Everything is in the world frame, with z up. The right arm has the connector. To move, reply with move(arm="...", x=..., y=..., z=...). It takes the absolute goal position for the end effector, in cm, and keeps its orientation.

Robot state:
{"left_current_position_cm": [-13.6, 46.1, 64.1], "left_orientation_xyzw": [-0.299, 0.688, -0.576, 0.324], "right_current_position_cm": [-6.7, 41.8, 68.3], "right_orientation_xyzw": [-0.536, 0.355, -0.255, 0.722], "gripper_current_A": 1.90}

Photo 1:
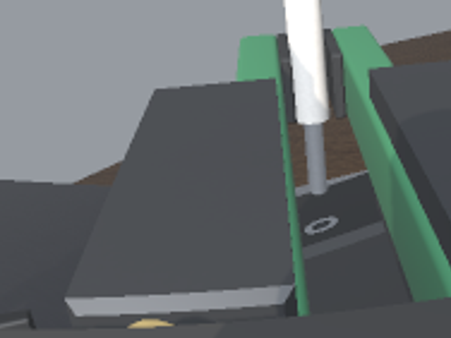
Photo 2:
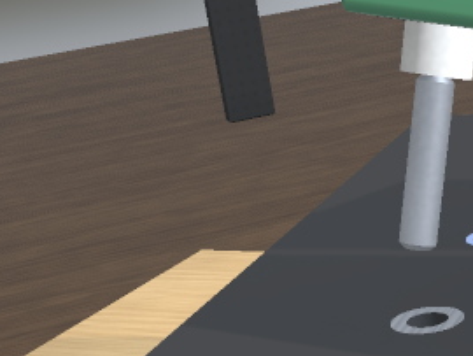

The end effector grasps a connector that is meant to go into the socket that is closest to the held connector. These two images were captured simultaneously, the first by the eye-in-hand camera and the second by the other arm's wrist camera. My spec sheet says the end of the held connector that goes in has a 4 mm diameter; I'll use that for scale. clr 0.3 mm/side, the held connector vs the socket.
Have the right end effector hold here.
move(arm="right", x=-6.7, y=41.8, z=68.3)

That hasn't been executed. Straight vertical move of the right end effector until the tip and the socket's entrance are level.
move(arm="right", x=-6.7, y=41.8, z=67.6)
